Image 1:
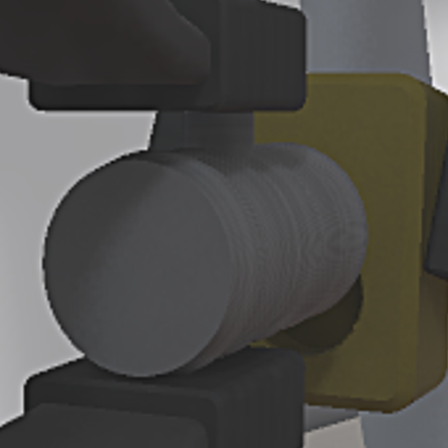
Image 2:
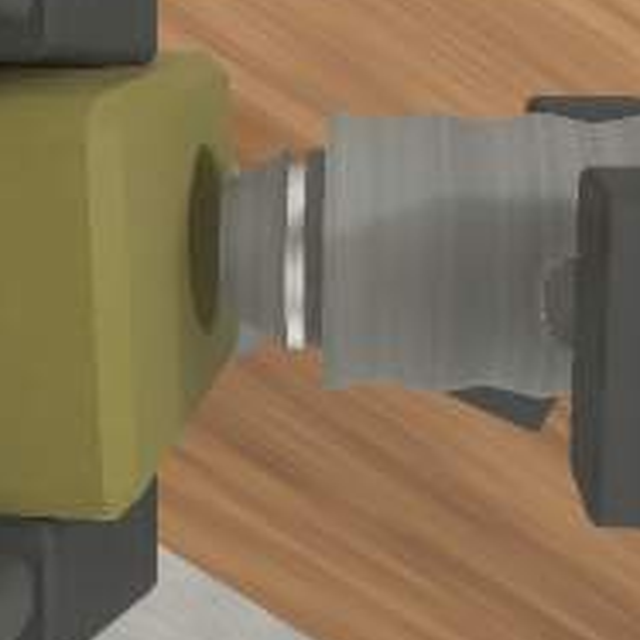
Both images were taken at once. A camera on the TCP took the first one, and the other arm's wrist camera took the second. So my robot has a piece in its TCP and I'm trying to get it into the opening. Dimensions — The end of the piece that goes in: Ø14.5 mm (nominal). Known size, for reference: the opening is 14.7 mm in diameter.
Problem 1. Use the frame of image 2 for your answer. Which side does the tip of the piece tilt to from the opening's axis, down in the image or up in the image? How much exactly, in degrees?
Up, 1 degree

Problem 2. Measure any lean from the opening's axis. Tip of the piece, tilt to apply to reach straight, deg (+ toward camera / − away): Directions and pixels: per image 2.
-5°

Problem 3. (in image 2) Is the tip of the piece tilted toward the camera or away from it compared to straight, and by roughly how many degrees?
Toward the camera, 5°

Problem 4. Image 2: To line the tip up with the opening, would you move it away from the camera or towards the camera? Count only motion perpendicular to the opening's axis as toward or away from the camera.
Away

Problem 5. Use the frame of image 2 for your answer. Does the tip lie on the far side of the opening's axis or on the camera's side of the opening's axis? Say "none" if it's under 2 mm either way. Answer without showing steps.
Camera's side

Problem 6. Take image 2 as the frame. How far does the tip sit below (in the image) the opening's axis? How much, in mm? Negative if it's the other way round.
0.7

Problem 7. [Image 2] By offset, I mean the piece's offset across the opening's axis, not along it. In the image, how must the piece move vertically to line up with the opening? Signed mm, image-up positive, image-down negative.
+0.7 mm
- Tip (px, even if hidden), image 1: x=306, y=225
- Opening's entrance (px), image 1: x=303, y=294
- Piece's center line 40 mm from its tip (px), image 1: x=143, y=265
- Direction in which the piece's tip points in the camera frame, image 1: [0.35, 0.03, 0.94]
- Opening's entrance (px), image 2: x=208, y=236
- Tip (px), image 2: x=225, y=245
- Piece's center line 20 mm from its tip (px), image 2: x=502, y=252
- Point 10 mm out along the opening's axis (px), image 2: x=333, y=236
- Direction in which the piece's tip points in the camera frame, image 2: [-0.99, -0.01, 0.12]
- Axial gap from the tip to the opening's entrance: 3.0 mm
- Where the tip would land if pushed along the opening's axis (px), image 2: x=185, y=245
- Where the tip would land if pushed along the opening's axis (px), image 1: x=314, y=225
